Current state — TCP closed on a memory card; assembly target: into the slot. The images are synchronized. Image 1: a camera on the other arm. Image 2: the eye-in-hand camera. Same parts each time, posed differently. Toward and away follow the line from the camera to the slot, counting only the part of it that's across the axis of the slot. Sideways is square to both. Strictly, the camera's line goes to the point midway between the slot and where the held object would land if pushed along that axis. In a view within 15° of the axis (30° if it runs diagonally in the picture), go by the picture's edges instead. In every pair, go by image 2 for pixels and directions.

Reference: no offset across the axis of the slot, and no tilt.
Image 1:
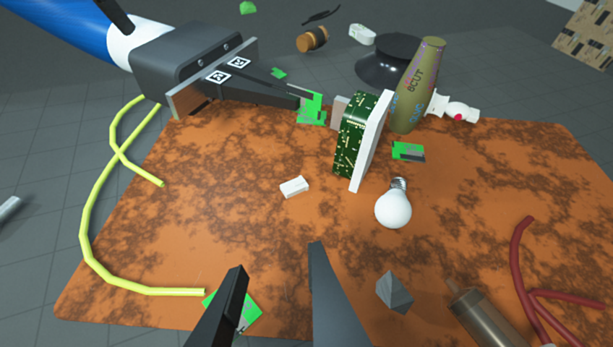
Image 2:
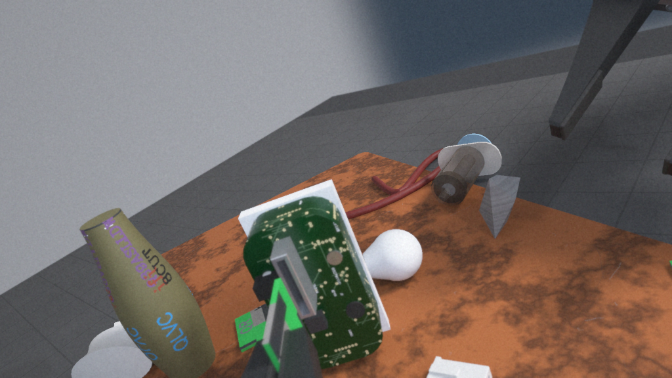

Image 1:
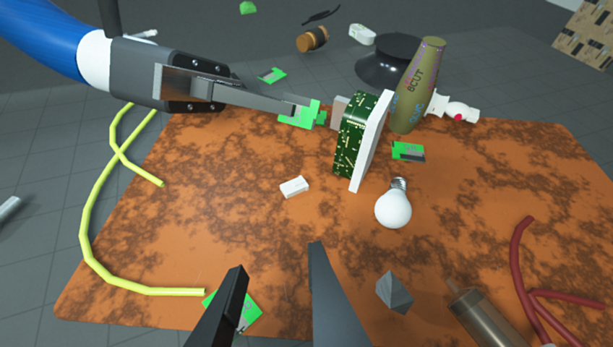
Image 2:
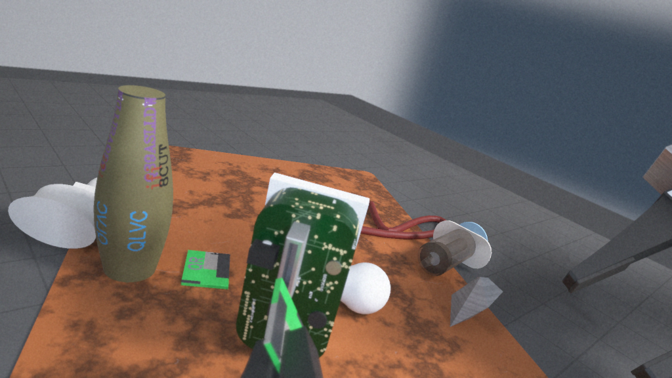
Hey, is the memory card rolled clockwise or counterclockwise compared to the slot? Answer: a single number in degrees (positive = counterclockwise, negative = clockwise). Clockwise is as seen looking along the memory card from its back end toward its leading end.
+32
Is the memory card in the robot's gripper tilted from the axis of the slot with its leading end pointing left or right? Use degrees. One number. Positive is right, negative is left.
-8
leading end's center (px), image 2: x=291, y=306
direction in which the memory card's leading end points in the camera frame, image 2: [-0.01, -0.39, 0.92]
